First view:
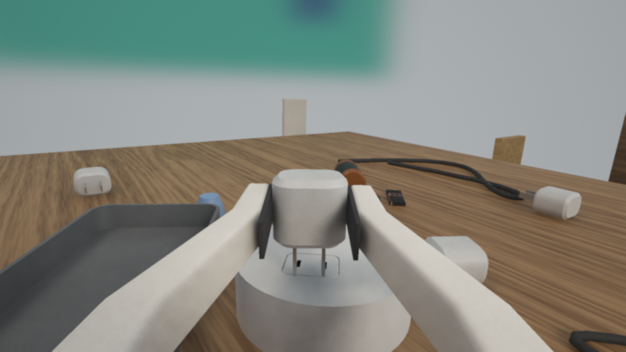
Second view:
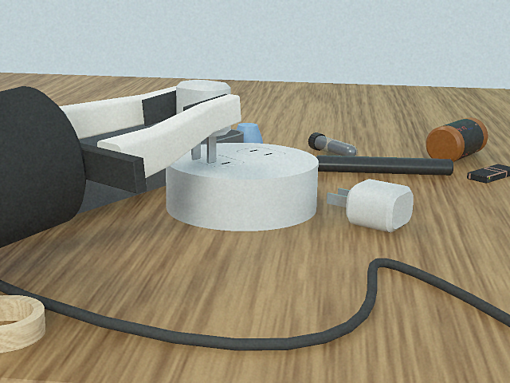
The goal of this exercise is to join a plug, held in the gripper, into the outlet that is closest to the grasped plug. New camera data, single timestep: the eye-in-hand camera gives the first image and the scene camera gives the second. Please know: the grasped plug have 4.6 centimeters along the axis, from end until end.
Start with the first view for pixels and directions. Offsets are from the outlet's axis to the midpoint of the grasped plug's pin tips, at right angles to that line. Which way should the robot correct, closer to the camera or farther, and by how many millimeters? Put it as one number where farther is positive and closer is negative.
+11.4 mm
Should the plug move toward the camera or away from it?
away
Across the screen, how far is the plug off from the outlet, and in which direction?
1.1 mm to the left
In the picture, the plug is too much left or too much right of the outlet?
Too much left
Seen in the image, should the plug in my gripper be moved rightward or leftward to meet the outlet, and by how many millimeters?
Rightward, 1.1 mm
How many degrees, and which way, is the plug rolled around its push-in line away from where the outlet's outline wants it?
5° counterclockwise.
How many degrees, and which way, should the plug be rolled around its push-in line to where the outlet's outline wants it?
5° clockwise.
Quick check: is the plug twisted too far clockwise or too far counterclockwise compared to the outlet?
counterclockwise
